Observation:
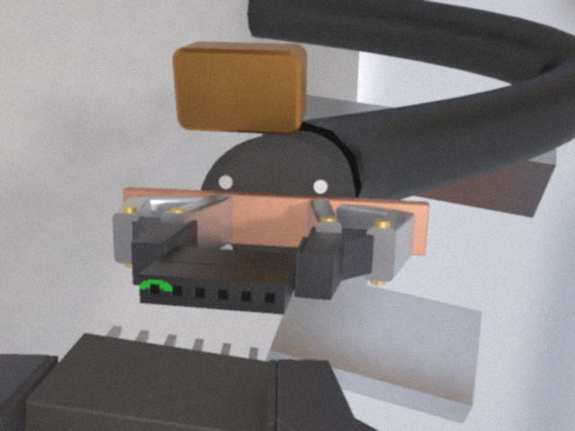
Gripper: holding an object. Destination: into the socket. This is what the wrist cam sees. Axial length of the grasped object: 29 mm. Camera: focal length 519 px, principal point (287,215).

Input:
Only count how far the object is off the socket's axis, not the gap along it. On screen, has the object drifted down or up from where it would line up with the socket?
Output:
Down

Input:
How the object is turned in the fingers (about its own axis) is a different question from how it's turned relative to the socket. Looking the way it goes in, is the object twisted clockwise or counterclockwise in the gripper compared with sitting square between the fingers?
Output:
It's twisted clockwise in the gripper.

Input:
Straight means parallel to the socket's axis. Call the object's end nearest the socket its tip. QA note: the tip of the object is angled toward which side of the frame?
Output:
Left

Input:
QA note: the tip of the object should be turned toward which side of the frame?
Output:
Right

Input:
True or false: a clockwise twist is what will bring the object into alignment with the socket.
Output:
False
